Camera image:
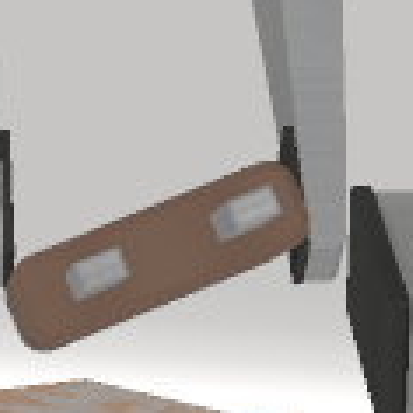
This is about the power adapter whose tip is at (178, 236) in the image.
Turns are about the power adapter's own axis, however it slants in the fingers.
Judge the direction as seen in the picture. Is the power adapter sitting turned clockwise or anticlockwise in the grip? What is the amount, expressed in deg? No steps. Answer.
21 degrees anticlockwise
